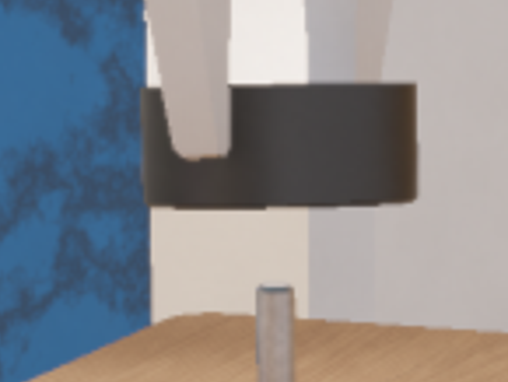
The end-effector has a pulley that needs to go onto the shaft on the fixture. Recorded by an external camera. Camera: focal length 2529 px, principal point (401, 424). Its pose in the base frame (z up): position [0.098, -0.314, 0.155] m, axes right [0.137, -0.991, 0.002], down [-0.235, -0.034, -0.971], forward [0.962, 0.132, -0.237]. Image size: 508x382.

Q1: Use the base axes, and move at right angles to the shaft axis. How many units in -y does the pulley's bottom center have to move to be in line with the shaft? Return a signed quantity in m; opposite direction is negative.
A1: -0.001
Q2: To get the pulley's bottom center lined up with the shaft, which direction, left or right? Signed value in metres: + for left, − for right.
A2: 0.001
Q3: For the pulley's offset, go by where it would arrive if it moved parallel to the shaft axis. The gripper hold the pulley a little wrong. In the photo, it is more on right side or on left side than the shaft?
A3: Right side
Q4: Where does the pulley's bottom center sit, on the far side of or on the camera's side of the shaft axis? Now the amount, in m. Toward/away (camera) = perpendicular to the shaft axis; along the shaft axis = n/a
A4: Unclear from this view: somewhere between 0.004 m to the camera's side and 0.010 m to the far side. I'd look again from closer, or from another side.
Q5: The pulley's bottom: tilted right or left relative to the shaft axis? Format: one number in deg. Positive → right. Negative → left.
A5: 1
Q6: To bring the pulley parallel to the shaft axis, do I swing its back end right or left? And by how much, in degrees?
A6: 1° right
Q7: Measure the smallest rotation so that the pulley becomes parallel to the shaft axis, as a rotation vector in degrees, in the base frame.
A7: [2, -7, 0]
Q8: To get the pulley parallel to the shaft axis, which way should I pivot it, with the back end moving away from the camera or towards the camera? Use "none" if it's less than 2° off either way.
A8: towards
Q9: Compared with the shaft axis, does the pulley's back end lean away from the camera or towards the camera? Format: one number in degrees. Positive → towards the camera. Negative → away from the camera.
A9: -7
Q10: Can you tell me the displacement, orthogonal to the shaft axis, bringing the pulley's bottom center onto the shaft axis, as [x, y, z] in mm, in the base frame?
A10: [0.4, 1.3, 0.0]
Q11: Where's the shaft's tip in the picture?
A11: (275, 284)
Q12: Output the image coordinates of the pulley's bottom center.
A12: (281, 204)
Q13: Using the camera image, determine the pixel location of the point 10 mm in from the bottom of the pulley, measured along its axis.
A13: (280, 144)
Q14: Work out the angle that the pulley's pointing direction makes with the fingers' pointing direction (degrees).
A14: 10
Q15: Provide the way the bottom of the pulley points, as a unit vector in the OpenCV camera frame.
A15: [0.02, 0.99, 0.12]
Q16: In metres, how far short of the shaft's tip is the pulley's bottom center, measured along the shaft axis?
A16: 0.014 m
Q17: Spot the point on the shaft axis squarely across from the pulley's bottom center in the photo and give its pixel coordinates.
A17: (274, 204)
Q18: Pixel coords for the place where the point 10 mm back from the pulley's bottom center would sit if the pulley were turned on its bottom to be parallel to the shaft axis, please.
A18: (280, 145)
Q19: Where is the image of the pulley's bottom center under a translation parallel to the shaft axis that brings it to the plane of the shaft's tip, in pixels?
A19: (282, 285)
